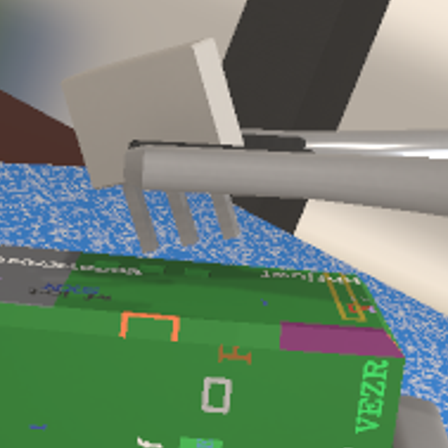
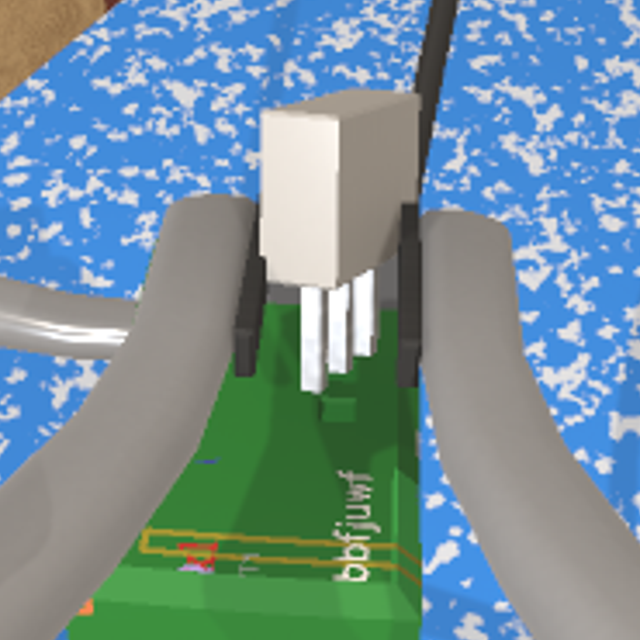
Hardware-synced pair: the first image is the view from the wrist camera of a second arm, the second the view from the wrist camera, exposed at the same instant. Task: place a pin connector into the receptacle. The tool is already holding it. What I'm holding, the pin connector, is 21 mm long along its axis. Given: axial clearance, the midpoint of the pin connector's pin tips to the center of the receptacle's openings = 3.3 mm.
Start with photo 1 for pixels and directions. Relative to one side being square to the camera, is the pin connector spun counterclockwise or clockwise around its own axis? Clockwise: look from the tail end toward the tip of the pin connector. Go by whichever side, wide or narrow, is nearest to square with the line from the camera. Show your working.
Across its tip, its midline runs from (145, 251) to (238, 235)
Square to the camera, that would run from (140, 258) to (241, 228)
So it's rolled about 27° clockwise
So: clockwise

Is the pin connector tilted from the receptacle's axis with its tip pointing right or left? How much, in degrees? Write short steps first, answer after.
Tip at (190, 243)
20 mm back along its center line: (139, 70)
If it were straight, that would be at (206, 63)
The difference has a component of 66.0 px left
At about 9.27 px/mm, that's 66.0 / 9.27 = 7.1 mm
Its tail end leans asin(7.1 / 20) = 21° that way, so its tip points right
So: 21 degrees right

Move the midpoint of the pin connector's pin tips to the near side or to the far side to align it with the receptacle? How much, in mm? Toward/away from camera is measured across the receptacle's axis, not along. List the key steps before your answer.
Photo 1: tip at (190, 243), receptacle at (152, 269)
Photo 2: tip at (340, 369), receptacle at (339, 369)
Let g be the gap along the axis, d the offset away from photo 1's camera, and s the offset to the right in photo 1
s ≈ 4.0 mm
In photo 1 it looks 3.2 mm out along the axis: 0.96 g + 0.27 d - 0.01 s = 3.2
In photo 2 it looks 0.1 mm across the axis (right is positive): 1.0 d = 0.1
Solving: g = 3.3 mm, d = 0.1 mm
So: 0.1 mm to the near side

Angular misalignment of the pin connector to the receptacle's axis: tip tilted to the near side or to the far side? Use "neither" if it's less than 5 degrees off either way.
neither

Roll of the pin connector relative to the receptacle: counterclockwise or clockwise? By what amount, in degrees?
21 degrees clockwise

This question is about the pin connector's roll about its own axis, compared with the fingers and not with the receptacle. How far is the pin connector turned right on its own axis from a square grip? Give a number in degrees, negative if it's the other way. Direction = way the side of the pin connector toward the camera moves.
-22
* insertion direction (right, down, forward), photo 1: [-0.09, 0.98, 0.18]
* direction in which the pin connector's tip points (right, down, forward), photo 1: [0.27, 0.94, 0.21]
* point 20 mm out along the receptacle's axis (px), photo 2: (347, 161)
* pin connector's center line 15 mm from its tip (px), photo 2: (343, 183)
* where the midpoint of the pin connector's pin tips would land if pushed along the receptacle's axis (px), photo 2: (339, 401)
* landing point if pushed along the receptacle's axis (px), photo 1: (188, 271)
